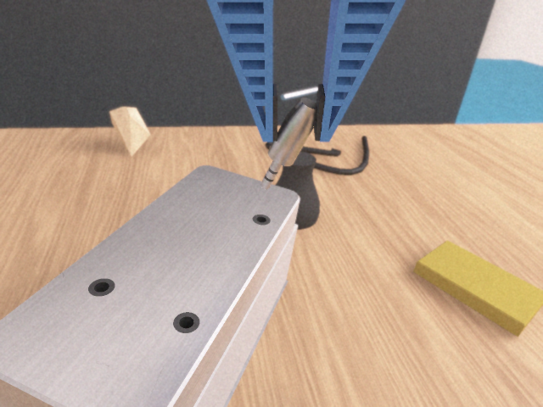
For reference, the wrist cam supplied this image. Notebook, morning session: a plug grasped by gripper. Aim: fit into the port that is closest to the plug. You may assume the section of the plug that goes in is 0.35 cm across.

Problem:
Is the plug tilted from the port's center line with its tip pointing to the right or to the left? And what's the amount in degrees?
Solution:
Left, 16 degrees

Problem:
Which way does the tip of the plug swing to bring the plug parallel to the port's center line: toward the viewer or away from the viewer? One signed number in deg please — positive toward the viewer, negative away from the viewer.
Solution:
+6

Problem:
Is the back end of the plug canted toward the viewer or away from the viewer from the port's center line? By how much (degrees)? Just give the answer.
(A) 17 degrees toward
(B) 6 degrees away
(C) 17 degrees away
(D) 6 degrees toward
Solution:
D

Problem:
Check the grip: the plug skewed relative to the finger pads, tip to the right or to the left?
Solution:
Left

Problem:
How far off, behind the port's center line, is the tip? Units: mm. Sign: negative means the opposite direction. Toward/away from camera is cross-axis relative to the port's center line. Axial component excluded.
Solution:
-3

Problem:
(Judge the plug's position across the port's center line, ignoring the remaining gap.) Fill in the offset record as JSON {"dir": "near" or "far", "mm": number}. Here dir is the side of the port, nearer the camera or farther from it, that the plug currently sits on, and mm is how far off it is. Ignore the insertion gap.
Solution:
{"dir": "near", "mm": 3}

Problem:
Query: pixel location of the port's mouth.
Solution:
[261, 219]

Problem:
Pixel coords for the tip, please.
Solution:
[264, 187]

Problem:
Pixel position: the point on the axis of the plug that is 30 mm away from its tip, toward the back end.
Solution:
[302, 117]

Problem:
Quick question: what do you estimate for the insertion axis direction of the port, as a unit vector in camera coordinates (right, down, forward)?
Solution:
[-0.14, 0.83, 0.54]

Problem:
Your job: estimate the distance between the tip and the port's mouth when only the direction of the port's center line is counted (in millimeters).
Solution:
16 mm

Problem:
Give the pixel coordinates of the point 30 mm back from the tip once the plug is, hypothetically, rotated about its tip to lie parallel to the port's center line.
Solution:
[276, 105]

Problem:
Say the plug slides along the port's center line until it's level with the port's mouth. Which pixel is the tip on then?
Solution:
[258, 223]
